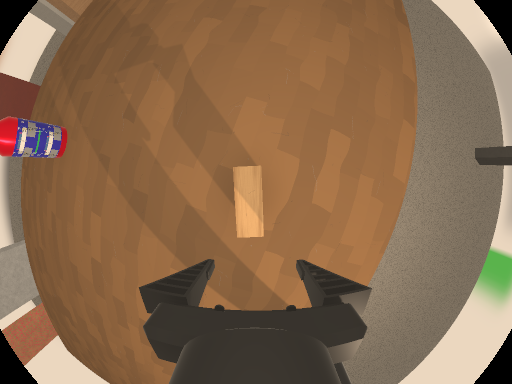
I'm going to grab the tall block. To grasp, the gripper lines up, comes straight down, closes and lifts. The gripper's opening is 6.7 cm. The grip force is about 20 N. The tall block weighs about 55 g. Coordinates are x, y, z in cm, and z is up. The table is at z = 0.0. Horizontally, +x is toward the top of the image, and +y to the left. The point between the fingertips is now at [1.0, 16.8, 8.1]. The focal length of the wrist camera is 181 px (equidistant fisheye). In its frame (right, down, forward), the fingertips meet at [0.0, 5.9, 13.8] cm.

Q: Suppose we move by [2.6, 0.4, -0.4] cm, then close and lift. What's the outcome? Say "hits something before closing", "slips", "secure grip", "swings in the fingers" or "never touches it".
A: never touches it

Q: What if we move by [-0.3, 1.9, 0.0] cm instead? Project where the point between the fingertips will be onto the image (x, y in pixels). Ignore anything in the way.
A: [232, 267]
